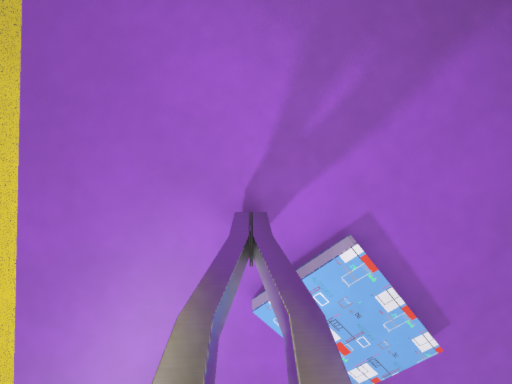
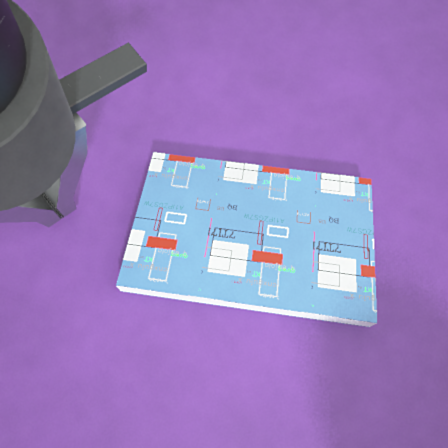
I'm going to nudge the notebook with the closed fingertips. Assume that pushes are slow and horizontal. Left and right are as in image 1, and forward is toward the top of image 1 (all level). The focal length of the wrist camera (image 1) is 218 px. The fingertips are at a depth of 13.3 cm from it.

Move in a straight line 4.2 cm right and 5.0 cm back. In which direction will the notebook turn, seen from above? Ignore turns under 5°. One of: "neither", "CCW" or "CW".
neither

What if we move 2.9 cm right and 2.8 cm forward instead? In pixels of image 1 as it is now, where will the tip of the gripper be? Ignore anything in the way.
(301, 179)

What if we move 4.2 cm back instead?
(251, 278)

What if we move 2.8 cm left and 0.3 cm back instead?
(204, 227)
